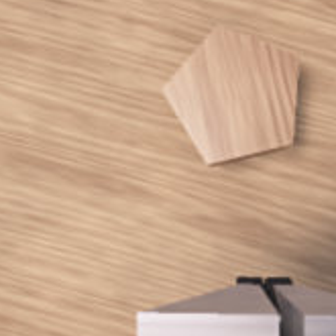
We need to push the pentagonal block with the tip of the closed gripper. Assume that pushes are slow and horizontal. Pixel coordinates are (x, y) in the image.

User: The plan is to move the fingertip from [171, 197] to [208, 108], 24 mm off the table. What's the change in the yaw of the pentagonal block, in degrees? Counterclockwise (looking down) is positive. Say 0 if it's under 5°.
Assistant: -14
